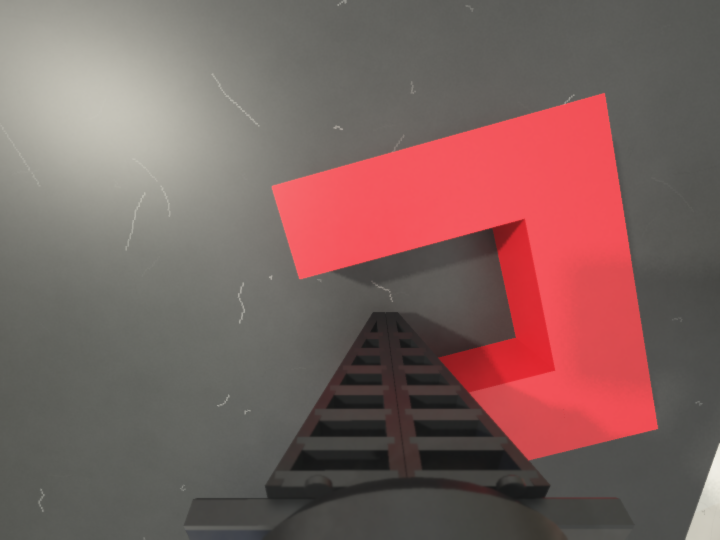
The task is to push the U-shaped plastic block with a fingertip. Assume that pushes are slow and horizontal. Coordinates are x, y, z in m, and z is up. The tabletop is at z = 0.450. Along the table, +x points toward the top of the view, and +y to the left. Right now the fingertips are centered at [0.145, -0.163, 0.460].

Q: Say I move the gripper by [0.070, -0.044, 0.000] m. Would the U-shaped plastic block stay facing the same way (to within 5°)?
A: No
